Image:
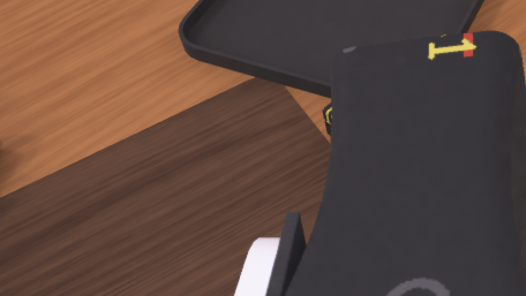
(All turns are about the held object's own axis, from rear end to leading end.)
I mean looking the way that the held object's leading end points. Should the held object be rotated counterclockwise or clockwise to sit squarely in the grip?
clockwise
